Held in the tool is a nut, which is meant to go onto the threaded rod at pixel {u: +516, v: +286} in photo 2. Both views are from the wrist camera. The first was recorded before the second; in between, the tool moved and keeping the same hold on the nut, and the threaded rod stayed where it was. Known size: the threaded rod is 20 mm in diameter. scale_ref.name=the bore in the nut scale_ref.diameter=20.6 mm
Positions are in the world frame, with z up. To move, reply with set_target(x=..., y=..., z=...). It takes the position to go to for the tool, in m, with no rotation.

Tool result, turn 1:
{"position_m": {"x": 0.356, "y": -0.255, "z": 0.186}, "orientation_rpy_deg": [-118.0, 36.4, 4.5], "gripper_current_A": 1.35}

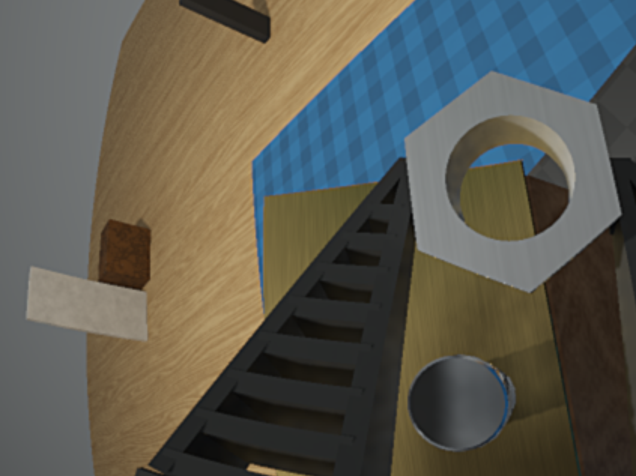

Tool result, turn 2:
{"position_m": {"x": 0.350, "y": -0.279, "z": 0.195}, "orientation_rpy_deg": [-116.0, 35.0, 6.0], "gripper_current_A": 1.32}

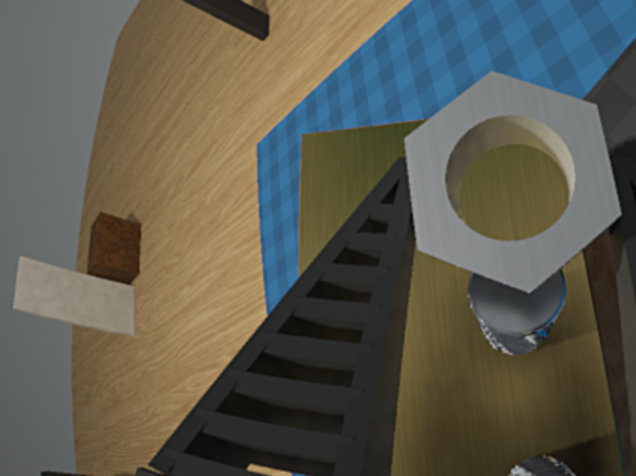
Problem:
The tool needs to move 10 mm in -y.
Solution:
set_target(x=0.350, y=-0.289, z=0.195)
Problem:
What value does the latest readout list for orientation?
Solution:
[-116.0, 35.0, 6.0]
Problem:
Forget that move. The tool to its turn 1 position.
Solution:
set_target(x=0.356, y=-0.255, z=0.186)
